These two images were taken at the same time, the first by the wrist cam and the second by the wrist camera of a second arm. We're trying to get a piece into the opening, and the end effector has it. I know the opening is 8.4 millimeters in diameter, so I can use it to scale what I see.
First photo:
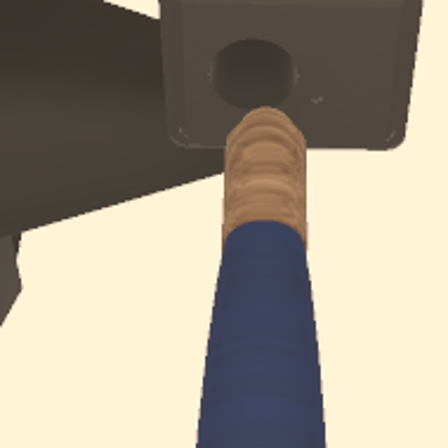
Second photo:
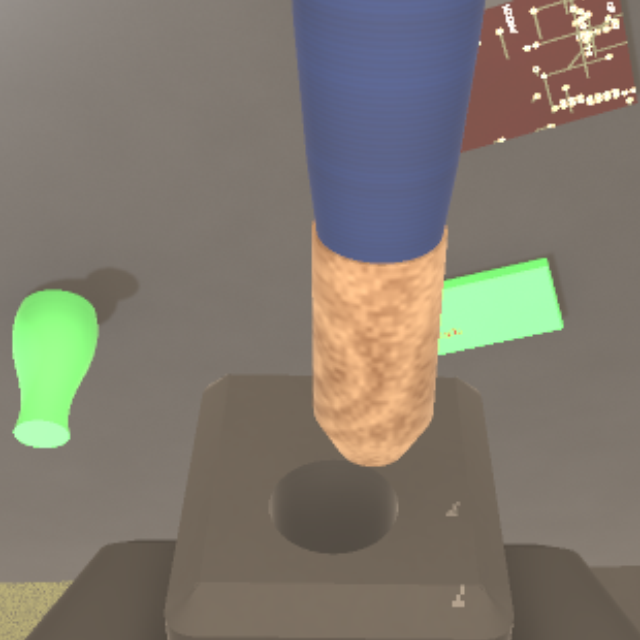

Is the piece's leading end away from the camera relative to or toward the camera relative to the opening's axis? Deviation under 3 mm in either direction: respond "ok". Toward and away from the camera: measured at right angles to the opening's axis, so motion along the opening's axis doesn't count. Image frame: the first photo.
ok

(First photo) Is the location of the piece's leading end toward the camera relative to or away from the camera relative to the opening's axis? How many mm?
Away, 2 mm

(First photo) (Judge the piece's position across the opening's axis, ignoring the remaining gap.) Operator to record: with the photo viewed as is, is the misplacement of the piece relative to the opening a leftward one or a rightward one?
Rightward

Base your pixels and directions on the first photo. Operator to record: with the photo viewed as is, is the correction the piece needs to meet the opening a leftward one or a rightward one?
Leftward

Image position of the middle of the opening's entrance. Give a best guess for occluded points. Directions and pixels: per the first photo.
(253, 75)

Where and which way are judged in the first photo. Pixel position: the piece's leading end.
(266, 125)

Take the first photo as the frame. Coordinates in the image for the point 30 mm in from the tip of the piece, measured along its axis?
(262, 380)

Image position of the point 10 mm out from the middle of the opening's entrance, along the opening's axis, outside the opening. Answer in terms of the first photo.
(251, 147)

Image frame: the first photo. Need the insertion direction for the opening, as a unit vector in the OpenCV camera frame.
[0.00, -0.79, 0.61]

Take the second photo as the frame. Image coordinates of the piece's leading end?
(371, 442)

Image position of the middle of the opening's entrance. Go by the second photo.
(333, 504)

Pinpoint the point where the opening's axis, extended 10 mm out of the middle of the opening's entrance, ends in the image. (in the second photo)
(334, 385)

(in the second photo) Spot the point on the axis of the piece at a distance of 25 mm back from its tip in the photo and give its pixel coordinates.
(385, 67)

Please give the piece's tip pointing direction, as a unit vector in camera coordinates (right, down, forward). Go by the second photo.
[-0.01, 0.80, 0.59]

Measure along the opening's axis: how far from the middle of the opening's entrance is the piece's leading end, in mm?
4 mm

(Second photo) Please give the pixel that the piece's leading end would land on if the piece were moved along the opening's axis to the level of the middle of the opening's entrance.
(370, 490)

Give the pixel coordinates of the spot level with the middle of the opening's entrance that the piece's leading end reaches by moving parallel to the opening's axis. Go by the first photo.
(266, 95)
